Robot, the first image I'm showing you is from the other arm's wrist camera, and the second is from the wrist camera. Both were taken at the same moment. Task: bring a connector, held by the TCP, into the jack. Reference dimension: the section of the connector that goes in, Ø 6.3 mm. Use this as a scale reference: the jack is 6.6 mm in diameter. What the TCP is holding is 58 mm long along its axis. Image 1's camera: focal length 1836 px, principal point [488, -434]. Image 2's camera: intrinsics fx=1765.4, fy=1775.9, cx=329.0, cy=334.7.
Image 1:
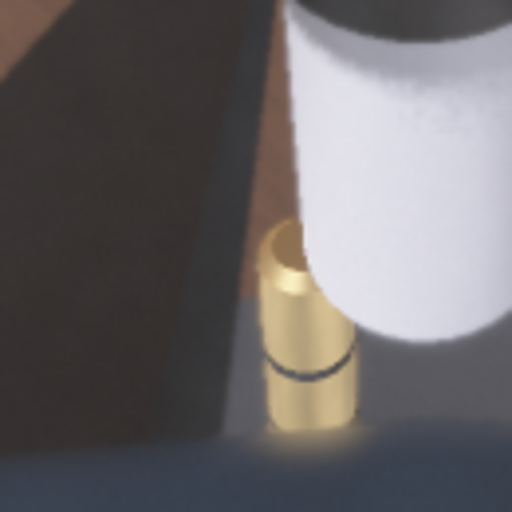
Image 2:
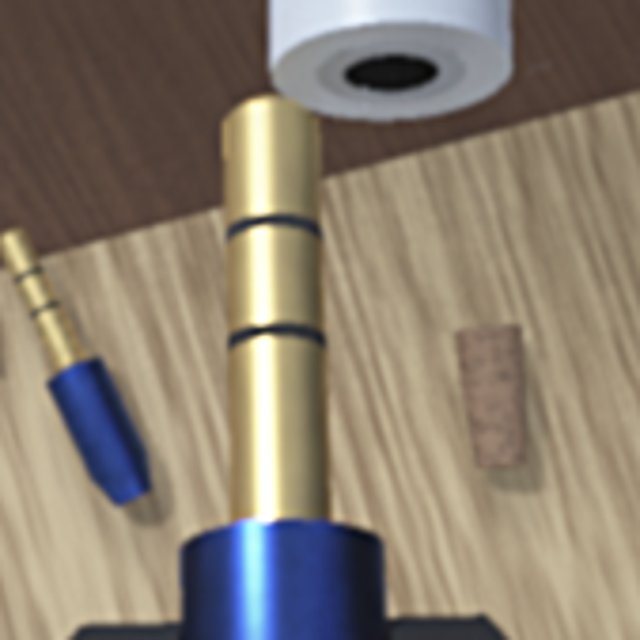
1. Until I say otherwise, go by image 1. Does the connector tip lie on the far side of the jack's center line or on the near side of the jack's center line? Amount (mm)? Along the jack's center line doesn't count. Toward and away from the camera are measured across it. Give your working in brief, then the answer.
Image 1: tip at [304, 244], jack at [426, 225]
Image 2: tip at [271, 112], jack at [391, 73]
Let g be the gap along the axis, d the offset away from image 1's camera, and s the offset to the right in image 1
s ≈ -8.1 mm
In image 1 it looks 1.0 mm out along the axis: 0.55 g - 0.84 d - 0.05 s = 1.0
In image 2 it looks 2.2 mm out along the axis: 0.92 g + 0.39 d + 0.08 s = 2.2
Solving: g = 2.7 mm, d = 1.0 mm
=> far side, 1.0 mm
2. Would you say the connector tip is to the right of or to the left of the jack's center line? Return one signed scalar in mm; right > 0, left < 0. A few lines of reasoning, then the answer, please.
Tip at [304, 244], jack at [426, 225]
Gap along the axis ≈ 2.7 mm
Pushed straight in, it lands at [302, 221]
Its miss has a component of 123.0 px left
Scale that way ≈ 15.11 px/mm
Offset = 123.0 / 15.11 = 8.1 mm
=> -8.1
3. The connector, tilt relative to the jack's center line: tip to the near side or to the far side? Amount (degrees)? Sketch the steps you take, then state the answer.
Tip at [304, 244]
10 mm back along its center line: [310, 341]
If it were straight, that would be at [311, 325]
The difference has a component of 16.3 px to the near side
At about 13.27 px/mm, that's 16.3 / 13.27 = 1.2 mm
Its rear end leans asin(1.2 / 10) = 7° that way, so its tip points to the far side
=> far side, 7 degrees
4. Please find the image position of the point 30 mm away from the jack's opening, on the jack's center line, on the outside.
[427, 453]
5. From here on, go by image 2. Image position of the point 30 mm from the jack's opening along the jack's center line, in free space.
[408, 515]
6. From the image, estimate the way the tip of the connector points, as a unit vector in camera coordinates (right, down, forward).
[-0.04, -0.92, 0.38]
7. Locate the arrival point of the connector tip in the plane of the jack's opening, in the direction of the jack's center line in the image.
[270, 75]
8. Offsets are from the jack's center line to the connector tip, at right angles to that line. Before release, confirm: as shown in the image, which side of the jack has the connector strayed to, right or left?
Left
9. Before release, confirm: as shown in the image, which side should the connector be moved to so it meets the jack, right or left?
Right
